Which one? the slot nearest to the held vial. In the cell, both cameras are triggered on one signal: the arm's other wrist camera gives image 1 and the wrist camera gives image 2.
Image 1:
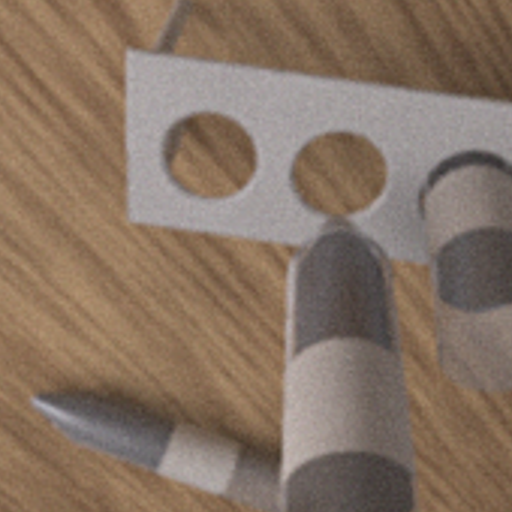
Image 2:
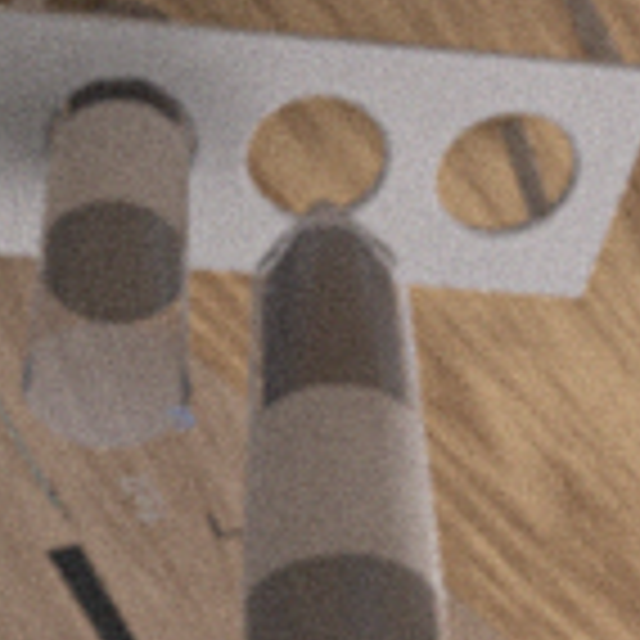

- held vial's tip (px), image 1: (337, 224)
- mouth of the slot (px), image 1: (340, 178)
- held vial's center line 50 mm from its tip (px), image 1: (343, 368)
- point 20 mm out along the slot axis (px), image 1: (338, 220)
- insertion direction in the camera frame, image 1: [0.10, -0.68, 0.73]
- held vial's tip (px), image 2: (324, 213)
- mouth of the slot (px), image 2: (315, 161)
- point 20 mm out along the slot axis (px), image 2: (324, 231)
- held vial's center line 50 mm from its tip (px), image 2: (334, 430)
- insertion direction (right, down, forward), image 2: [-0.01, -0.72, 0.70]
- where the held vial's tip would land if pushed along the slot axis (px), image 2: (316, 150)
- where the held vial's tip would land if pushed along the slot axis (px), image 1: (339, 185)

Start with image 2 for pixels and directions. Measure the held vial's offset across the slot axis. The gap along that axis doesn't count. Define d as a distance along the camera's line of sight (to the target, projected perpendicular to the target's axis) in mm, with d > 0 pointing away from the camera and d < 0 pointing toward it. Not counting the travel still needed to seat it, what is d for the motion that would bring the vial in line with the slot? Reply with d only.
2.1
